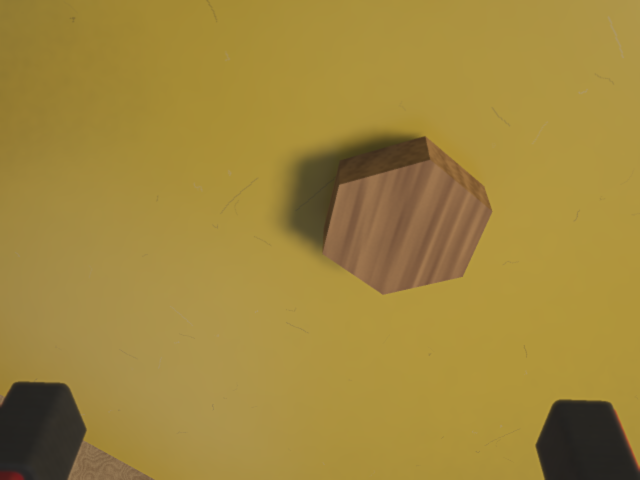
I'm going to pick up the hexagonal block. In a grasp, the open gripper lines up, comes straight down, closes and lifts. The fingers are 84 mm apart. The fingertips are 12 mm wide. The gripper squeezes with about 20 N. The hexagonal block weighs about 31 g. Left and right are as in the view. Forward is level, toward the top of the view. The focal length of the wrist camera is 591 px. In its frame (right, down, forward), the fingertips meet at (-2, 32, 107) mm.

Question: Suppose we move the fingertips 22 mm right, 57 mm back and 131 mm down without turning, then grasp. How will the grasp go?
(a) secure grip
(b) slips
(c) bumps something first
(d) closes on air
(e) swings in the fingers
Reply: a

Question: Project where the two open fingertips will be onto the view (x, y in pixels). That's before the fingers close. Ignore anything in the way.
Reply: (278, 224) and (481, 229)

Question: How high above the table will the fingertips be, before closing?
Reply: 6 mm

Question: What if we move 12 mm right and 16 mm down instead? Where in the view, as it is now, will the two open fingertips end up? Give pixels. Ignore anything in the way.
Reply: (167, 342) and (585, 355)
